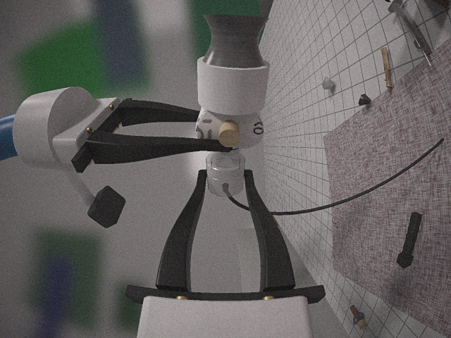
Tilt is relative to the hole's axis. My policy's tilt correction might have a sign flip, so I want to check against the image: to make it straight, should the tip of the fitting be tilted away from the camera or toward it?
The tip should be tilted toward the camera.
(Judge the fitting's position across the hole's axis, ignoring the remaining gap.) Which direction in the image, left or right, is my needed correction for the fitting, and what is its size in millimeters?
Left, 2.2 mm
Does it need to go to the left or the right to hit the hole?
left
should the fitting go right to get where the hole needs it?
no
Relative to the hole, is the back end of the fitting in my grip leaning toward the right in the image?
Yes
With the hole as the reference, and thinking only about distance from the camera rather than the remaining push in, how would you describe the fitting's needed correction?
Closer to the camera
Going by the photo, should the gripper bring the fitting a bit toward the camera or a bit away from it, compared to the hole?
A bit toward the camera, 6.4 mm.
